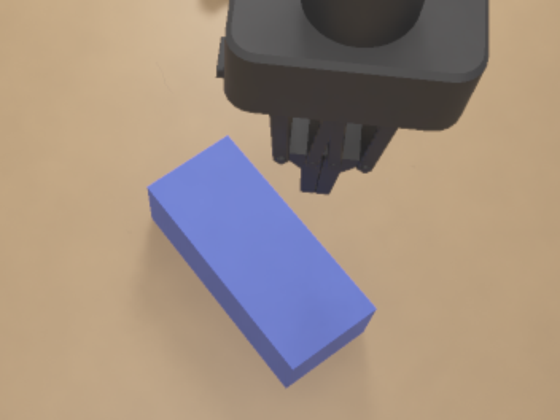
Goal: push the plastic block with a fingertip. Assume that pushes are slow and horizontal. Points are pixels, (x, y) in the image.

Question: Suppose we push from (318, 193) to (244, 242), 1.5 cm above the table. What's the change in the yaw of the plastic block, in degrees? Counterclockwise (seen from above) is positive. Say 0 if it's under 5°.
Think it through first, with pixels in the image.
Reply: In the image, it goes mostly left.
The center of mass is at (256, 260).
The push's line passes above the center of mass.
Pushing left, above the center of mass, turns it counterclockwise.
Answer: 31
